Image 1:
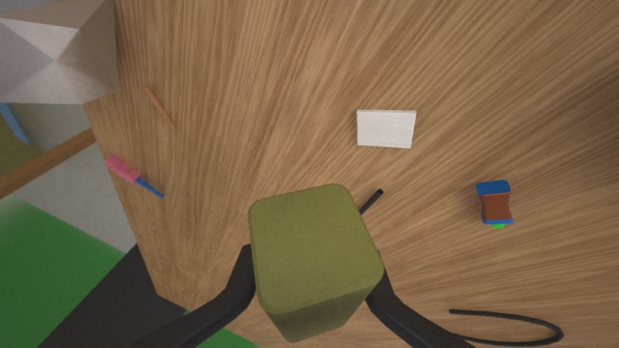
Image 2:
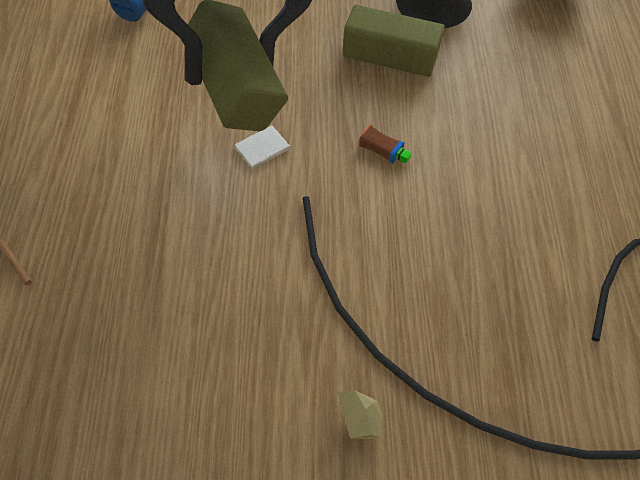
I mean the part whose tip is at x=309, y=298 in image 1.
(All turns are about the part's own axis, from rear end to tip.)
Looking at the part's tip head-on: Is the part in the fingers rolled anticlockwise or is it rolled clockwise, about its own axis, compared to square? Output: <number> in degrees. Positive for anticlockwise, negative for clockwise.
-16.9
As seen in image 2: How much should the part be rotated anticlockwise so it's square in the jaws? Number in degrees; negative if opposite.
16.9
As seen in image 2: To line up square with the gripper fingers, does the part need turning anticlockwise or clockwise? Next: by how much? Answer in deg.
Anticlockwise, 16.9 degrees
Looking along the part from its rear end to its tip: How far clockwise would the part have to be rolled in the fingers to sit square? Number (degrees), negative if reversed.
16.9
